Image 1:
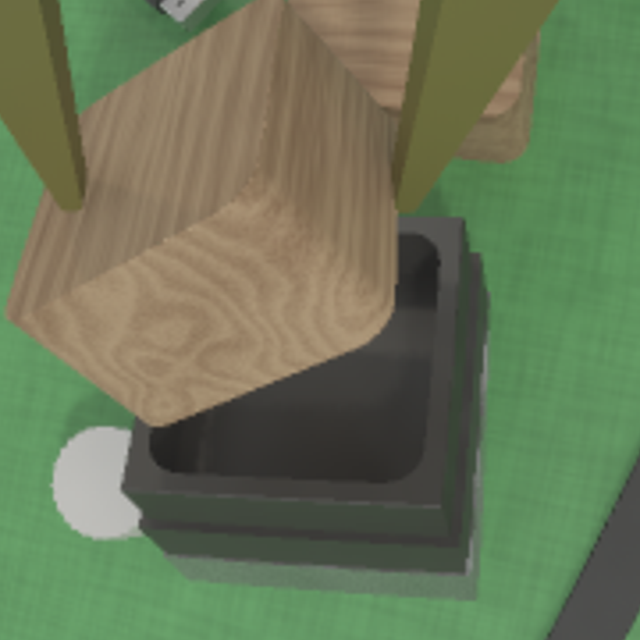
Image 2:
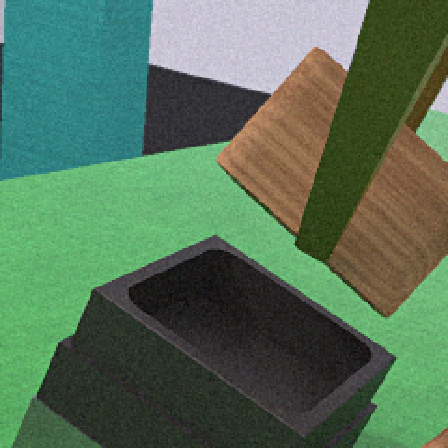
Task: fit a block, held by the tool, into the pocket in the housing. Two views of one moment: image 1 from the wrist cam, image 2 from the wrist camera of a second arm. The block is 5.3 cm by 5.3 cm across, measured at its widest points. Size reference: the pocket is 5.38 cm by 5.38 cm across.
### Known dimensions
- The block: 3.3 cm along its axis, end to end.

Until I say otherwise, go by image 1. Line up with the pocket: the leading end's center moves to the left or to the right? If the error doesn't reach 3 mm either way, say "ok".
ok
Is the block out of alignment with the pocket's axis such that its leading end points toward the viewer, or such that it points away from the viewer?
Toward
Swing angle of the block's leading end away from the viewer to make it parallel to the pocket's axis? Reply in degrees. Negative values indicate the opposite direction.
21.0
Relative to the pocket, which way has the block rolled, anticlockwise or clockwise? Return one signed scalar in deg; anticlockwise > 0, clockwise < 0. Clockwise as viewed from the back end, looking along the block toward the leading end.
8.0
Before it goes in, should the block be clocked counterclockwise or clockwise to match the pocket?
clockwise
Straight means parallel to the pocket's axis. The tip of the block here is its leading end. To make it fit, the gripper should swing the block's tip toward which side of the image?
Left
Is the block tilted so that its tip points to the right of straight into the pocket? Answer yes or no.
yes
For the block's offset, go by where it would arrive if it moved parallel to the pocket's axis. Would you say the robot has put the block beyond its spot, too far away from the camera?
Yes
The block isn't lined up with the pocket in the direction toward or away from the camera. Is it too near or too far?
Too far
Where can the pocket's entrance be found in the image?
[296, 349]
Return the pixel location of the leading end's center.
[271, 268]
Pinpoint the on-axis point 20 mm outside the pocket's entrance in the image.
[271, 297]
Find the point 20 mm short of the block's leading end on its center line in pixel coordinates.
[196, 199]
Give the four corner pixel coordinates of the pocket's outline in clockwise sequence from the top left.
[189, 235], [442, 232], [421, 484], [142, 471]
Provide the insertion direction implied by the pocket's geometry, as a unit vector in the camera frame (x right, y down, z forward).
[0.29, 0.43, 0.86]
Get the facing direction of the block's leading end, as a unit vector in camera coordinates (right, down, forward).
[0.65, 0.52, 0.56]
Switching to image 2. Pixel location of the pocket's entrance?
[255, 324]
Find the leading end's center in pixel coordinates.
[305, 244]
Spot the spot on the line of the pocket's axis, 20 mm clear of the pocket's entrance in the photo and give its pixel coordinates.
[289, 259]
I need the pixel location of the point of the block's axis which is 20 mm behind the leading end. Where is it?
[361, 182]
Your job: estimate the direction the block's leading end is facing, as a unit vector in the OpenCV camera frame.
[-0.67, 0.74, 0.10]
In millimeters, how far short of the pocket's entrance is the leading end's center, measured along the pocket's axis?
26 mm
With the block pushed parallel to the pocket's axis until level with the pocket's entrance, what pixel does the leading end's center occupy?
[260, 330]
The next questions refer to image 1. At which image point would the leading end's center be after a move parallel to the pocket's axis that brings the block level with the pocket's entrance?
[304, 339]
